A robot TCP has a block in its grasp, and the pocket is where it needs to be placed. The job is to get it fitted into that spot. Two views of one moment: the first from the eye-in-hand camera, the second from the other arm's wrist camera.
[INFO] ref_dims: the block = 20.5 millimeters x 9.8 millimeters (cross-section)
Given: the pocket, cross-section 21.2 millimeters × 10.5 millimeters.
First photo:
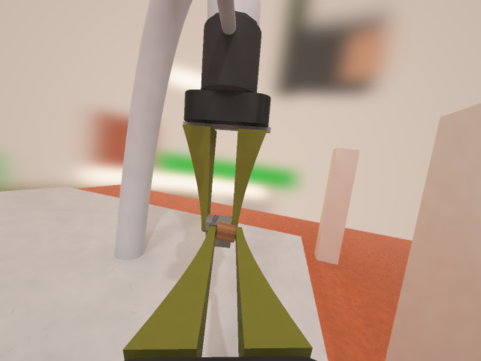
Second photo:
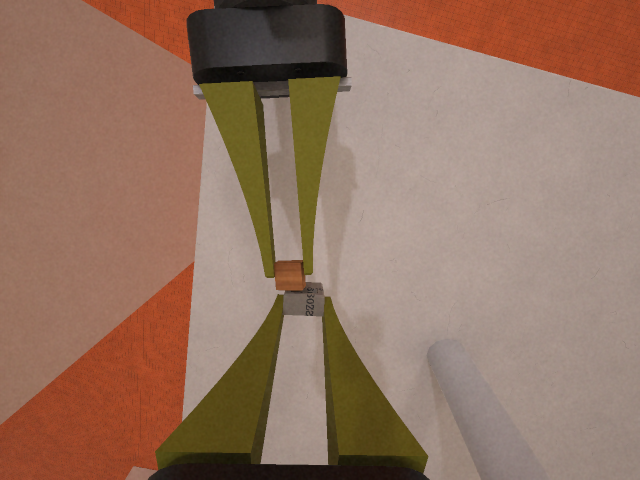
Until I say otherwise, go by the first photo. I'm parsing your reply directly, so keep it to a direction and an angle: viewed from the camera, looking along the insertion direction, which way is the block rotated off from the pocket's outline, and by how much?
clockwise 13.6°

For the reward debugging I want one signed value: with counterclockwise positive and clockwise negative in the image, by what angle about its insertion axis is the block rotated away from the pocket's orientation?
-13.6°

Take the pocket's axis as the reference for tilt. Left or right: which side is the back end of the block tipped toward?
Right

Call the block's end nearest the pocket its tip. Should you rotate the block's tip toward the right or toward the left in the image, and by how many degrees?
Toward the right, 7.2°

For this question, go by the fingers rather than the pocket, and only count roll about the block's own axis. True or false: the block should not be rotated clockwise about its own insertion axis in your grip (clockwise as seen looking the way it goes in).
True

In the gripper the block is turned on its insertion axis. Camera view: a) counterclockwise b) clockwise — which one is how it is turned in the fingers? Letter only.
b

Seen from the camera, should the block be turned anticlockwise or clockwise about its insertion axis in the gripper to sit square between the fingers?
Anticlockwise

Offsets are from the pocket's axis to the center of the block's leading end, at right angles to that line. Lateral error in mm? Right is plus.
7.5 mm

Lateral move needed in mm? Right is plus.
-7.5 mm

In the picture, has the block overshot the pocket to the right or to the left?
It has overshot to the right.

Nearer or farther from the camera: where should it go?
farther
